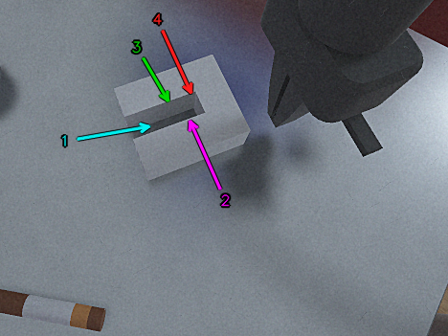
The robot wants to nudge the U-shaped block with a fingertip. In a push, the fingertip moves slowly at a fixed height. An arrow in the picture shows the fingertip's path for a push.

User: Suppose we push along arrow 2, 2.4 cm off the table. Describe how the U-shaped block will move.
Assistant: It slides along with almost no turn.
